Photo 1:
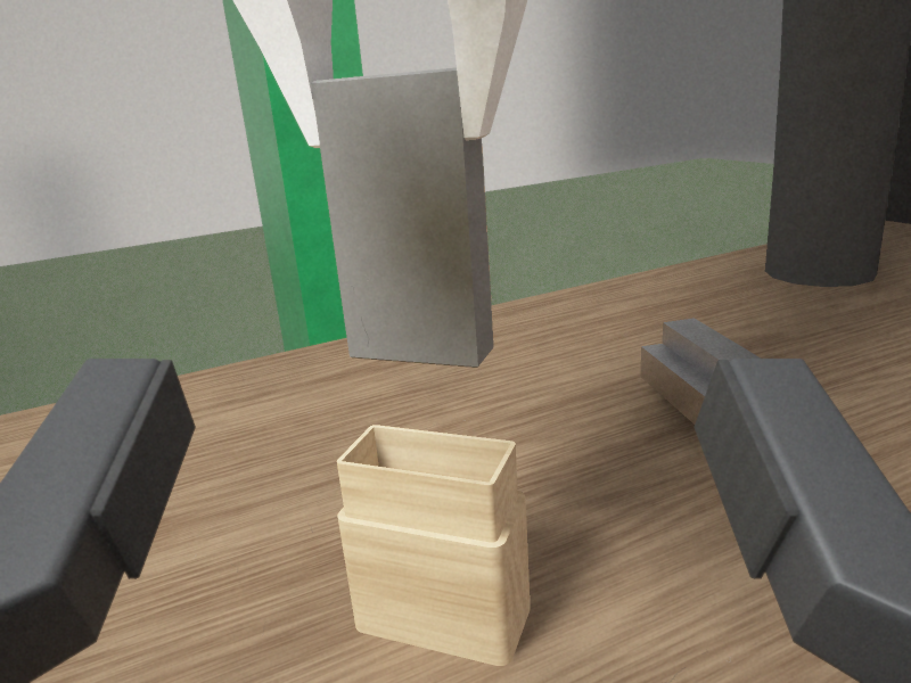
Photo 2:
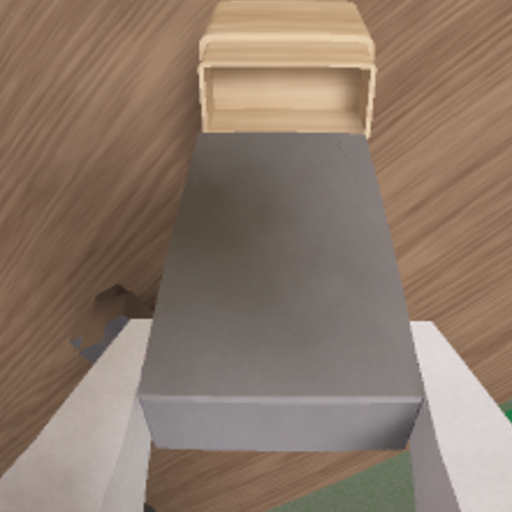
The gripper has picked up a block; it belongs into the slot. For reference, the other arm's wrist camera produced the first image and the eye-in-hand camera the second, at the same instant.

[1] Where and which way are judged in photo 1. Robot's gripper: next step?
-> It's lined up and straight, so slide it straight in.
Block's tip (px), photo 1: [421, 354]
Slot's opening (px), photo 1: [426, 452]
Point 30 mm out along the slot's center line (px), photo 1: [415, 346]
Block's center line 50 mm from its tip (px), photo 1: [400, 145]
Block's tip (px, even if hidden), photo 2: [281, 156]
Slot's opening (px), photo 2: [287, 100]
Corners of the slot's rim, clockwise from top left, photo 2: [203, 67], [371, 68], [364, 135], [208, 134]
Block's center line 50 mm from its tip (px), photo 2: [281, 338]
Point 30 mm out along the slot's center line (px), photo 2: [288, 160]
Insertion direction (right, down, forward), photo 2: [0.01, -0.72, 0.69]
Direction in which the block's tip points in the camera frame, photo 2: [0.01, -0.72, 0.69]
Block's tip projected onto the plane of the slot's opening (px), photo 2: [281, 101]
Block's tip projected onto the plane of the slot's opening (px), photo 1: [431, 452]
